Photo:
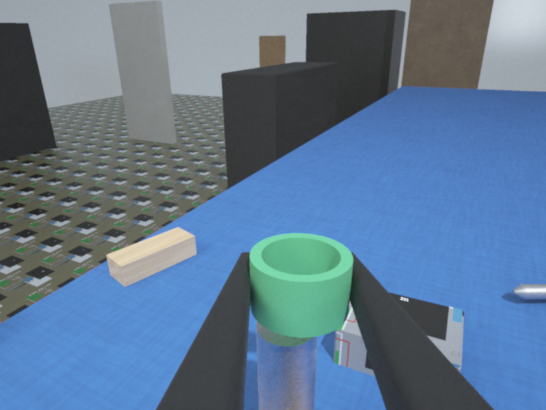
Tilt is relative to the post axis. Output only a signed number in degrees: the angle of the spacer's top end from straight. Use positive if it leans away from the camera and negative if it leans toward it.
2

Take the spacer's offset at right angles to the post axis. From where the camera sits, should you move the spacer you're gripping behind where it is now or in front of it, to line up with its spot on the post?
Behind

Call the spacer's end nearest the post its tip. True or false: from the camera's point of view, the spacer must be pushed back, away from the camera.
True

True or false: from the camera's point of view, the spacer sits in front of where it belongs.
True

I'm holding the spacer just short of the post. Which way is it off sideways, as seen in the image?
Right.

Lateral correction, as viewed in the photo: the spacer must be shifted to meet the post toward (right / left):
Left
